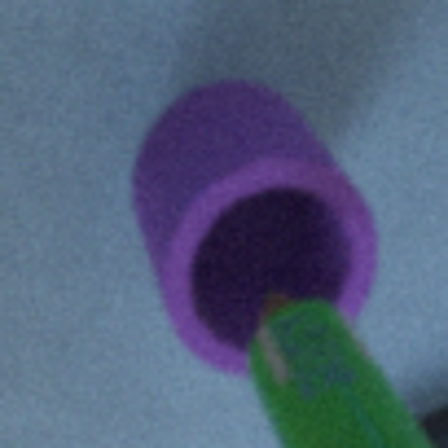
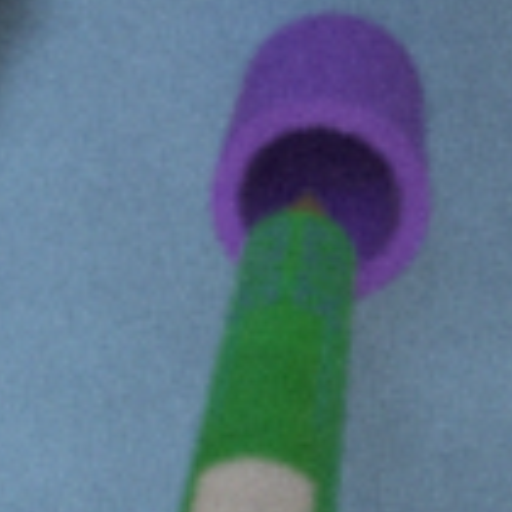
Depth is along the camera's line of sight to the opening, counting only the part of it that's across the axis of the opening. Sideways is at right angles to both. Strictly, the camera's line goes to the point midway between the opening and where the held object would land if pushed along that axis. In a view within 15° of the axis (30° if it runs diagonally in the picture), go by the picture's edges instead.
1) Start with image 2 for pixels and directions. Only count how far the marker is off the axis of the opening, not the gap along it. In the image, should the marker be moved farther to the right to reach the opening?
Yes
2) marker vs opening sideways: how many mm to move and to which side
1.4 mm, right
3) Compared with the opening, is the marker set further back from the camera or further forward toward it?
Further forward
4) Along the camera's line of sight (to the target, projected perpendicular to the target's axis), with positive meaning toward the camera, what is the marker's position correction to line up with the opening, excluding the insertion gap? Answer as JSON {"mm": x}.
{"mm": -1.8}
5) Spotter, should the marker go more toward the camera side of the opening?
No
